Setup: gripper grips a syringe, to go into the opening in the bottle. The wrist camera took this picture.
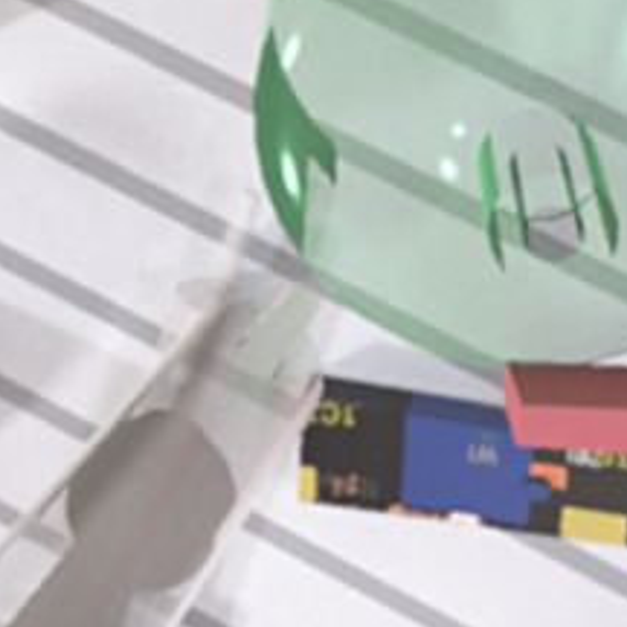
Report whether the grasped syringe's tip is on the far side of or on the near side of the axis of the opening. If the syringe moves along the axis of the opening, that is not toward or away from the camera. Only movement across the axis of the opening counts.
far side
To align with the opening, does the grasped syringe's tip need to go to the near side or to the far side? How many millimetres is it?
near side, 4.7 mm
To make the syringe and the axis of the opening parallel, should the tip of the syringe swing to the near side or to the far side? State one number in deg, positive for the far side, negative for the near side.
-6.8
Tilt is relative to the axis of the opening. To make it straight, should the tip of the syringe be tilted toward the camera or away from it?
The tip should be tilted 6.8° toward the camera.
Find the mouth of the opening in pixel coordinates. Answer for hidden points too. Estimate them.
[553, 233]
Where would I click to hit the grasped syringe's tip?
[304, 297]
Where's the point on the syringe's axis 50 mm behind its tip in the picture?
[154, 497]
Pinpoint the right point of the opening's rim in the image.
[585, 232]
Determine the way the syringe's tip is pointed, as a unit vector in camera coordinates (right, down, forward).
[0.37, -0.19, 0.91]
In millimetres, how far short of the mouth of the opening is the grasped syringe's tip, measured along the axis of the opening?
2.3 mm
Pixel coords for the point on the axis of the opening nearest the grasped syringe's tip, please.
[555, 243]
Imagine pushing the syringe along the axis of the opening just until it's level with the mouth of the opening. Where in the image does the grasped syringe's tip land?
[305, 288]
